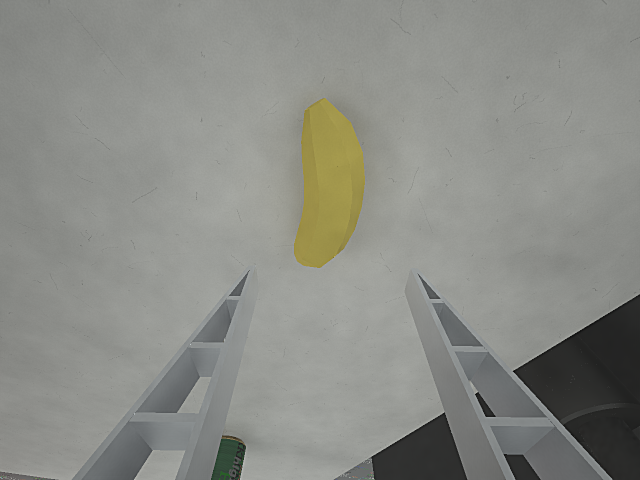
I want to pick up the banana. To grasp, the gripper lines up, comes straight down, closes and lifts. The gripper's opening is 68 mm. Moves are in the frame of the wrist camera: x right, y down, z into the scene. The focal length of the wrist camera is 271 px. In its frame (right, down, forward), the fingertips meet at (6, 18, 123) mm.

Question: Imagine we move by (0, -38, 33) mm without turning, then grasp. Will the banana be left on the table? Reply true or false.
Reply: false

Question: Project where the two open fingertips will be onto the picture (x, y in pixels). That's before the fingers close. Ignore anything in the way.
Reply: (270, 204) and (388, 206)

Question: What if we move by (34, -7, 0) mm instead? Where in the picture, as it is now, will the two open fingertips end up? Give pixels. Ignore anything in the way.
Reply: (332, 261) and (481, 264)

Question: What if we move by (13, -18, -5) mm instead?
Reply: (285, 237) and (441, 239)

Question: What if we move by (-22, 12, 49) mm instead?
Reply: (240, 285) and (347, 287)

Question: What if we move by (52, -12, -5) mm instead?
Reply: (374, 251) and (530, 254)
